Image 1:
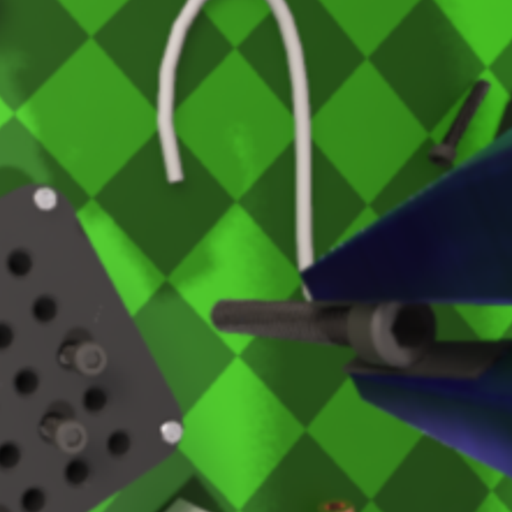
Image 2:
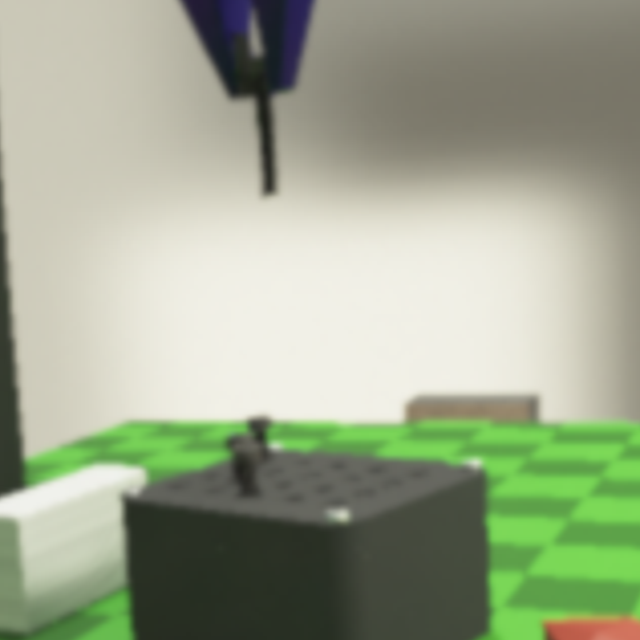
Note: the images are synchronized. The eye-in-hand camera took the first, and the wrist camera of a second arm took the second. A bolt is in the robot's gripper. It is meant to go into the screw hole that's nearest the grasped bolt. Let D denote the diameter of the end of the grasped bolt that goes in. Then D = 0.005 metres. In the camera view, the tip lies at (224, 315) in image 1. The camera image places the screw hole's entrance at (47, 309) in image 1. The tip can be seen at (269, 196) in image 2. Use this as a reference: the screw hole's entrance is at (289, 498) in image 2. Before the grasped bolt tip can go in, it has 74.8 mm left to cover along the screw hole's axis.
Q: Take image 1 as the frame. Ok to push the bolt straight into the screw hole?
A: Not yet. Shift the bolt 0.7 mm nearer to the camera. Then push it straight in.
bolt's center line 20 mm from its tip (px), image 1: (320, 322)
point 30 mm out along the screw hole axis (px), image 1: (96, 312)
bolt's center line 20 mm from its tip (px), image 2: (263, 111)
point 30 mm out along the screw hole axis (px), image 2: (282, 379)
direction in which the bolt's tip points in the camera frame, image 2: [0.08, 0.99, 0.14]
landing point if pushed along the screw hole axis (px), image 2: (287, 499)
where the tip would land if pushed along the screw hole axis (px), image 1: (50, 308)
